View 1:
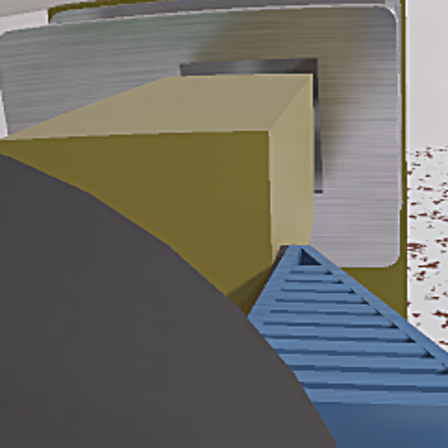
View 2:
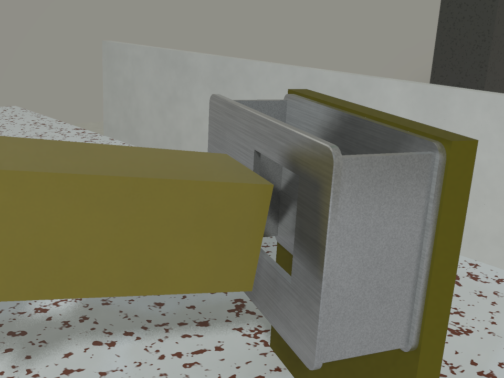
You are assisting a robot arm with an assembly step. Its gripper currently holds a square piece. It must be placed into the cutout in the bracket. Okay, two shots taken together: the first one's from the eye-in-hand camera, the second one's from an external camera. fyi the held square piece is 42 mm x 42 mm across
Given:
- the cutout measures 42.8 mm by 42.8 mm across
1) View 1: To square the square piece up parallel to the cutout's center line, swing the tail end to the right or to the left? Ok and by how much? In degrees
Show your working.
Tip at (240, 147)
50 mm back along its center line: (208, 184)
If it were straight, that would be at (194, 212)
The difference has a component of 15.6 px to the right
At about 4.22 px/mm, that's 15.6 / 4.22 = 3.7 mm
Its tail end leans asin(3.7 / 50) = 4° that way, so its tip points to the left
Answer: left, 4°

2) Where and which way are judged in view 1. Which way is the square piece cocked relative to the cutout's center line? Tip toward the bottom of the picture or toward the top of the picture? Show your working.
Tip at (240, 147)
50 mm back along its center line: (208, 184)
If it were straight, that would be at (194, 212)
The difference has a component of 26.9 px toward the top of the picture
At about 4.14 px/mm, that's 26.9 / 4.14 = 6.5 mm
Its tail end leans asin(6.5 / 50) = 7° that way, so its tip points toward the bottom of the picture
Answer: down
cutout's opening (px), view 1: (250, 129)
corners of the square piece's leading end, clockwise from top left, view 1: (167, 76), (313, 73), (314, 217), (173, 218)
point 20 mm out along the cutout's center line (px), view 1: (235, 148)
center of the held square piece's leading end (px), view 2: (238, 218)
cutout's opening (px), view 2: (271, 213)
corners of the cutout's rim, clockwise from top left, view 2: (254, 149), (299, 176), (290, 283), (249, 243)
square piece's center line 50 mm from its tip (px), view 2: (113, 216)
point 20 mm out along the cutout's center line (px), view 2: (224, 216)
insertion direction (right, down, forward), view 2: [0.92, -0.06, 0.38]
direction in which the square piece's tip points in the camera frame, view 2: [0.88, 0.04, 0.47]
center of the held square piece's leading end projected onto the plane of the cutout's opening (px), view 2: (271, 216)
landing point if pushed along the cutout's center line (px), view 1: (250, 133)

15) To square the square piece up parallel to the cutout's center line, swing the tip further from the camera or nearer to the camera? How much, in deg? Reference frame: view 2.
nearer, 7°

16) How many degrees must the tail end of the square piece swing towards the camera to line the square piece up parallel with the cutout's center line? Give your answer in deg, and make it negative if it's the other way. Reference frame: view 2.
-7
